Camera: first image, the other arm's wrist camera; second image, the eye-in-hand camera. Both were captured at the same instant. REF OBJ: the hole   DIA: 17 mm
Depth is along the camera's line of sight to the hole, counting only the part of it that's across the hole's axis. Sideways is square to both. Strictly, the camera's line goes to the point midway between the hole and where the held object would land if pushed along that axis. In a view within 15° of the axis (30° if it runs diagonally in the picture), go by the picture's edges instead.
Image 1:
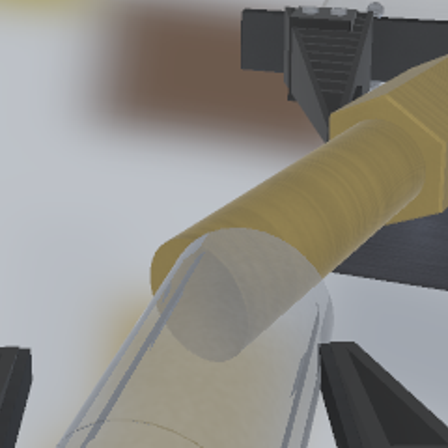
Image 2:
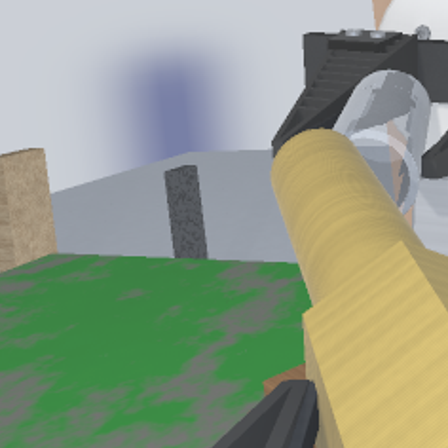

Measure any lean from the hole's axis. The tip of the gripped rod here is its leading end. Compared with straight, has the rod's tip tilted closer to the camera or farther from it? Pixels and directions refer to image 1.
Farther from the camera.
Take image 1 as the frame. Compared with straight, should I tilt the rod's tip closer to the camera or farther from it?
Closer to the camera.
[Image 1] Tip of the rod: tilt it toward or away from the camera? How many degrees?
Toward, 10°
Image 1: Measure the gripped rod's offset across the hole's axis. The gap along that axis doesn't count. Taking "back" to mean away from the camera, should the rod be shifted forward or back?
forward
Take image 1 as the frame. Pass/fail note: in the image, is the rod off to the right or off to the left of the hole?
Off to the left
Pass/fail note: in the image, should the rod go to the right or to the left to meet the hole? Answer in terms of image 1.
To the right
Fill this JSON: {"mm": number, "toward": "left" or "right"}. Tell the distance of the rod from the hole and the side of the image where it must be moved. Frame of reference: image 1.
{"mm": 6.2, "toward": "right"}
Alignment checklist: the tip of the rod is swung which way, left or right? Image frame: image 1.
left
